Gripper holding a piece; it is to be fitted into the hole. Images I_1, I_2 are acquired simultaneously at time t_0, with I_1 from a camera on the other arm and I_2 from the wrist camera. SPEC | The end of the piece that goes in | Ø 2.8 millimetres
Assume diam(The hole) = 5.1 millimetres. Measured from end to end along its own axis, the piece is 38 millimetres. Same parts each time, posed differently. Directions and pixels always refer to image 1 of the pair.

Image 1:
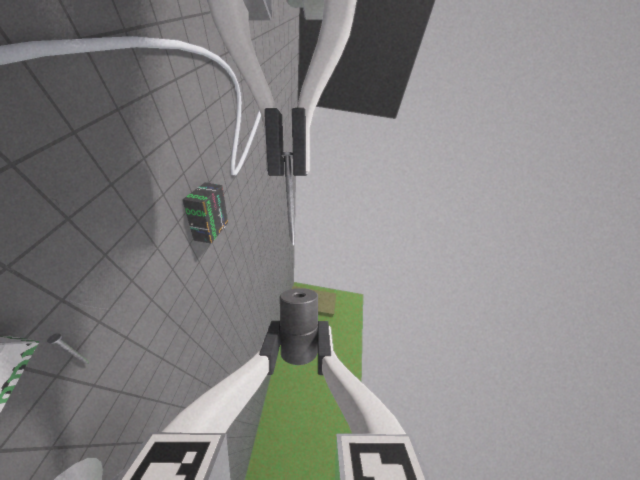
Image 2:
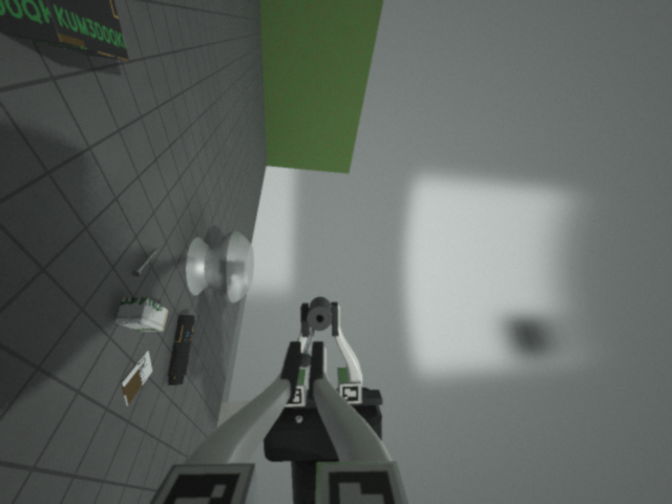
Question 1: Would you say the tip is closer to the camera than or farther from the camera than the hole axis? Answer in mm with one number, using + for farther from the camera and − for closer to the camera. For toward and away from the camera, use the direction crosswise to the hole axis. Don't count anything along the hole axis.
1.8
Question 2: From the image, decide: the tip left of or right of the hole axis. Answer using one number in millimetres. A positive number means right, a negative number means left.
-2.6

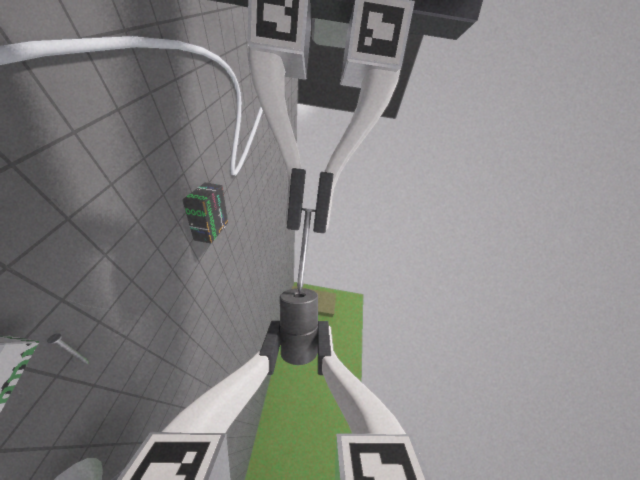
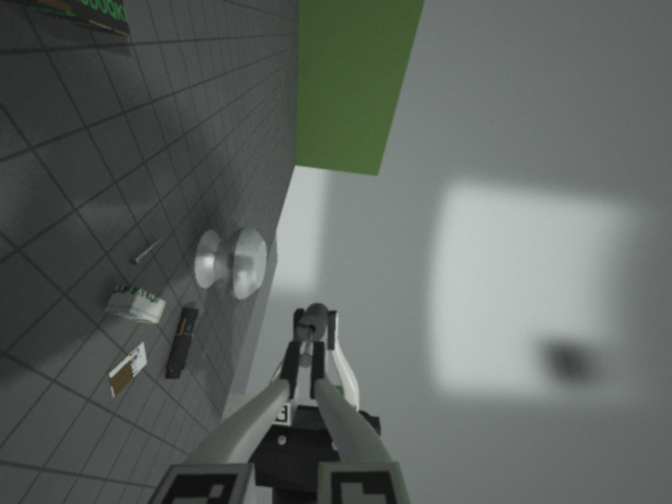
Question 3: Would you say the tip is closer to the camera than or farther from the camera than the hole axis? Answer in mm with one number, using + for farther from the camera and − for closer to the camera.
0.7
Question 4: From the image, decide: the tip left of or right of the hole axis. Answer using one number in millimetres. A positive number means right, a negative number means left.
0.0

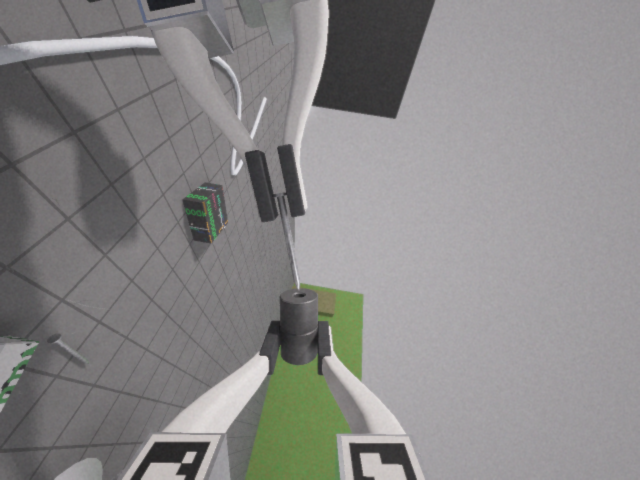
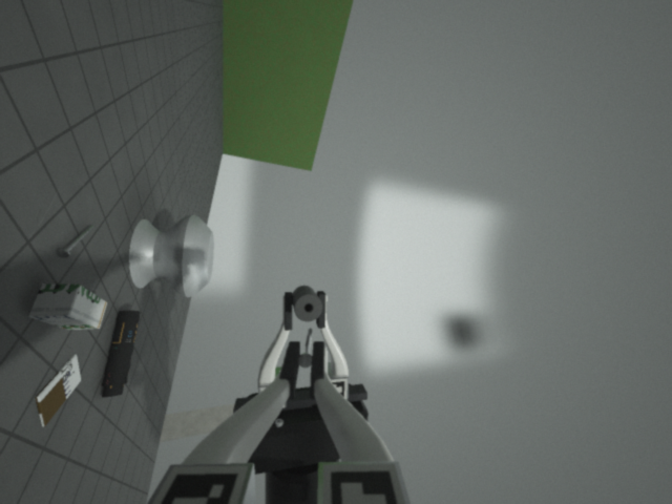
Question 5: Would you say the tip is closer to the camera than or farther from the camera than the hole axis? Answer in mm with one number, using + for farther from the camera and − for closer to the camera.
-10.1
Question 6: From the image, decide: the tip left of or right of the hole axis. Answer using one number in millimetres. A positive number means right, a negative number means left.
-0.1
